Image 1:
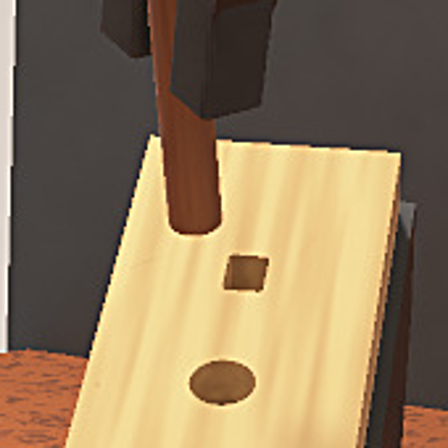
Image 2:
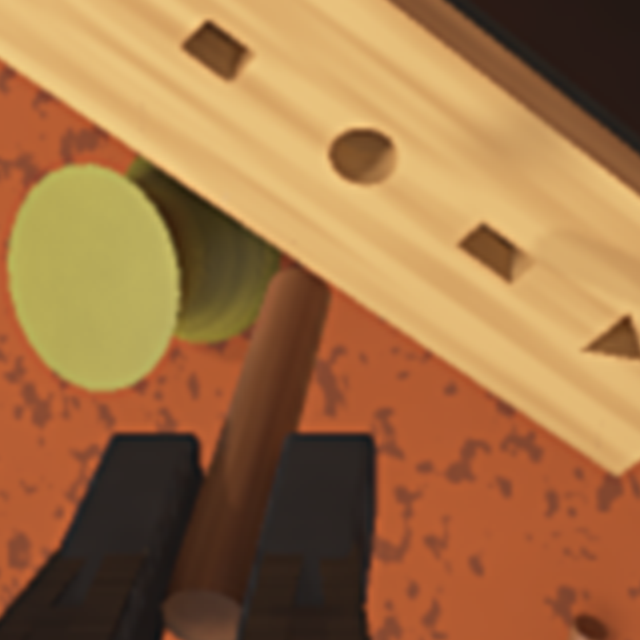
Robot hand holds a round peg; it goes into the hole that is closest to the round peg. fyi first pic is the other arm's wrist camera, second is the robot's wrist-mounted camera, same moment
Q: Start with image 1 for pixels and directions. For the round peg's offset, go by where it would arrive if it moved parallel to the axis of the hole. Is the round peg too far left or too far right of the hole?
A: left
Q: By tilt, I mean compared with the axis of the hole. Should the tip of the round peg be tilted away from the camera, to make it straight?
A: Yes
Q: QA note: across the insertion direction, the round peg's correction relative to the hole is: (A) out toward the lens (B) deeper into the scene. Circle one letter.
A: A
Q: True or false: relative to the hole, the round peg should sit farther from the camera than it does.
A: False
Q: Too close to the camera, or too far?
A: Too far.
